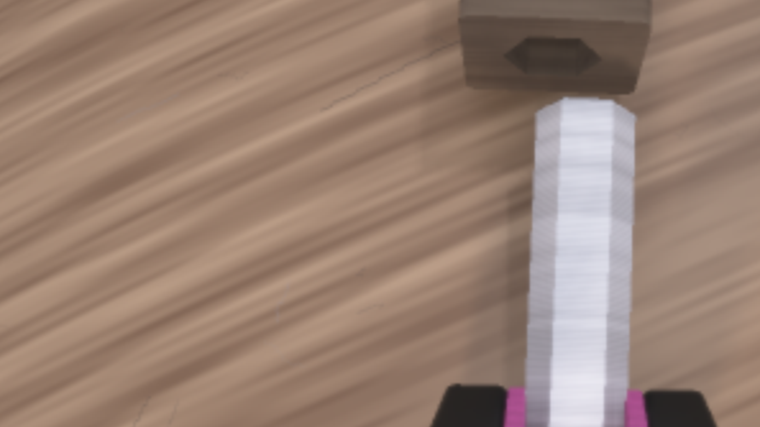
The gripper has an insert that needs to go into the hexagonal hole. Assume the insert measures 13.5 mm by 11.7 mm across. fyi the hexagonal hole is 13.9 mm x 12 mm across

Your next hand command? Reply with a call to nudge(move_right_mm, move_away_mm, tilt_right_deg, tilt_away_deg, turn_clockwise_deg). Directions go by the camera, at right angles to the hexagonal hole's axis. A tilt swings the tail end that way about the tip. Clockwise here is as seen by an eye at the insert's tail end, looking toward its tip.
nudge(-4.8, -1.6, 1, -6, 2)
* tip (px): [586, 110]
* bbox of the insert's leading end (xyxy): [544, 97, 627, 121]
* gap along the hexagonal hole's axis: 7.2 mm
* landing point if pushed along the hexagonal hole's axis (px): [587, 63]
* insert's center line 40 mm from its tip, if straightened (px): [580, 401]
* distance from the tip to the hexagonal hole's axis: 5.0 mm
